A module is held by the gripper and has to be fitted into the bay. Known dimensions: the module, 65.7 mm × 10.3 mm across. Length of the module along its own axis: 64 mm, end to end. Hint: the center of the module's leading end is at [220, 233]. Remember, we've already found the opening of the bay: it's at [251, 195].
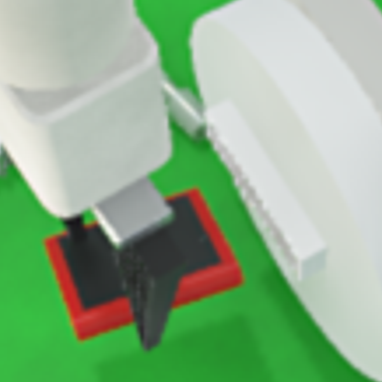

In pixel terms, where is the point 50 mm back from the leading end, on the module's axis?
[95, 276]
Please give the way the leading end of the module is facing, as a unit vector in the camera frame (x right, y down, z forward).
[0.94, -0.32, 0.14]
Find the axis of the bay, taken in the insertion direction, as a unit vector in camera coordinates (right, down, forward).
[0.87, -0.44, 0.22]
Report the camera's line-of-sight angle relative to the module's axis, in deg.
84.0°
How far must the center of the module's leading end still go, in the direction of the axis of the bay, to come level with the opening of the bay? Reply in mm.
17.7 mm
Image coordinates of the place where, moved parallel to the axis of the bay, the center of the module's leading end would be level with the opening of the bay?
[260, 212]
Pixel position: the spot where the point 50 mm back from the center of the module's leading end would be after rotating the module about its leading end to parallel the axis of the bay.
[103, 294]
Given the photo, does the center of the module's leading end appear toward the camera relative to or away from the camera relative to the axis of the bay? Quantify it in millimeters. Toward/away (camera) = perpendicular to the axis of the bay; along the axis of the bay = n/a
Hard to tell from this view: probably between 5.0 mm toward and 23.0 mm away. I'd look again from closer, or from another side.
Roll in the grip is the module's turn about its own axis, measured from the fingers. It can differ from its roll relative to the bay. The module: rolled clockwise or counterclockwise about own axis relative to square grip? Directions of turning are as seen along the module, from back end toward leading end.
Counterclockwise
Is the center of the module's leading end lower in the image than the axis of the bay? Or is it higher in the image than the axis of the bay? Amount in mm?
Lower, 7.3 mm
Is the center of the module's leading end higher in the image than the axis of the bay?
No
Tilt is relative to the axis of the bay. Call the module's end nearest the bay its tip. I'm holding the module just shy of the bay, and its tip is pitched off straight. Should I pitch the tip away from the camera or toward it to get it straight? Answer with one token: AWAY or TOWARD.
AWAY
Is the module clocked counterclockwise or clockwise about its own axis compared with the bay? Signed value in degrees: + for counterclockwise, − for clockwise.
31.9
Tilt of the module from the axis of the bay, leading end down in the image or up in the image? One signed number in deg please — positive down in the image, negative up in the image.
8.5
